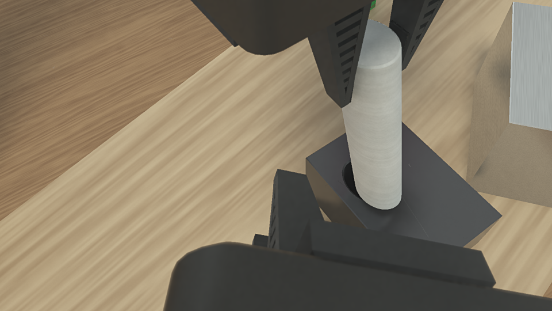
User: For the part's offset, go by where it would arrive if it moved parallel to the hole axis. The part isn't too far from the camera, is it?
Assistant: No, it isn't.

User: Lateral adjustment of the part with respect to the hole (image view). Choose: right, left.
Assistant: Left

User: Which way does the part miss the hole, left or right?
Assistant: right

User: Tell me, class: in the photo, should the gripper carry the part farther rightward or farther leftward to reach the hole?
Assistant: It should carry it farther leftward.

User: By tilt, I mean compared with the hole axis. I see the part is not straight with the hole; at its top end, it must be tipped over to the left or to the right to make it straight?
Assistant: It must be tipped to the right.

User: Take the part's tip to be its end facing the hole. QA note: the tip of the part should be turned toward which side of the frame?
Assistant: Left

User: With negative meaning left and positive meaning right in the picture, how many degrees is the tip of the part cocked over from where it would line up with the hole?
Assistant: 10°
